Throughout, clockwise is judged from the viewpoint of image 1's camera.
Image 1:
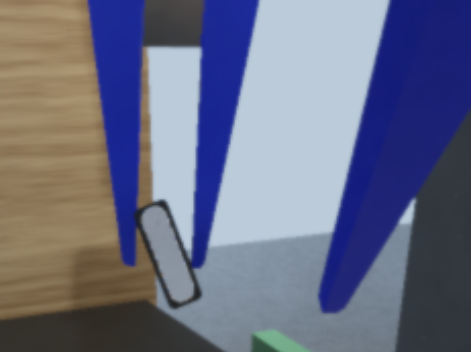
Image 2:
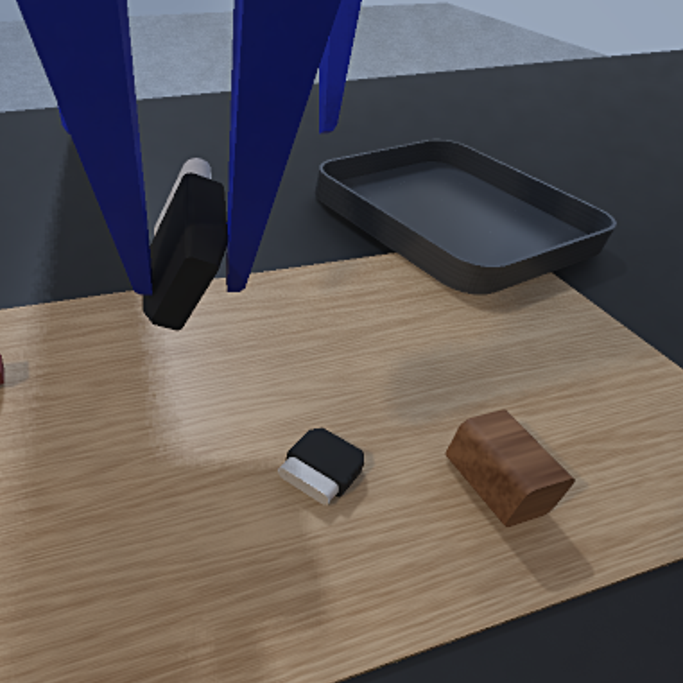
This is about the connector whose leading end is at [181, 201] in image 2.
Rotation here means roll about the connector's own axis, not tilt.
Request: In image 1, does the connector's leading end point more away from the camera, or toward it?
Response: Toward
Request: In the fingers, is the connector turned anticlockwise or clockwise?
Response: Anticlockwise
